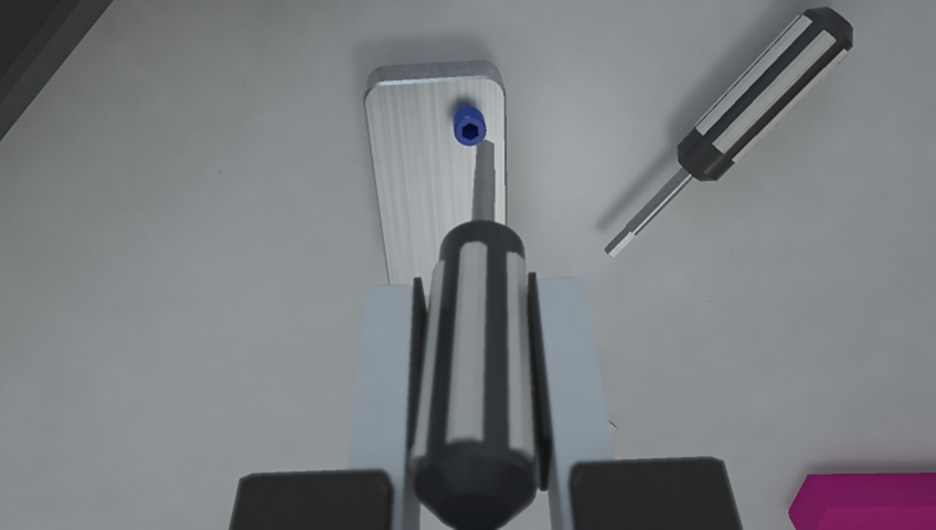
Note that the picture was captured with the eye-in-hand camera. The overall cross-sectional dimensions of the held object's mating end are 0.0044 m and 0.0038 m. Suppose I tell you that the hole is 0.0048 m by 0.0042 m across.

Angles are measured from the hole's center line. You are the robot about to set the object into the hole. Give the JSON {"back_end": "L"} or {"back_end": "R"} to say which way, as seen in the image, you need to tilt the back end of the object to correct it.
{"back_end": "R"}
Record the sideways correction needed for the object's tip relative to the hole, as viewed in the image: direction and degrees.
Left, 6°
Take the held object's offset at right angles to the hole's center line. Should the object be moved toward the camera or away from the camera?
away from the camera
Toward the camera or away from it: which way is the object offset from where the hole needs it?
Toward
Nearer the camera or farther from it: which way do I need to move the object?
Farther from it.
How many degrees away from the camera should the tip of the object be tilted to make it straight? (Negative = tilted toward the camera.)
5°
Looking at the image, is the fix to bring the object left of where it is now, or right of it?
The fix is to bring it left.
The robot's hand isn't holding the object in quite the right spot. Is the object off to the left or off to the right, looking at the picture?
It's off to the right.
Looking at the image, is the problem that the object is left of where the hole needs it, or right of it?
It's right of it.
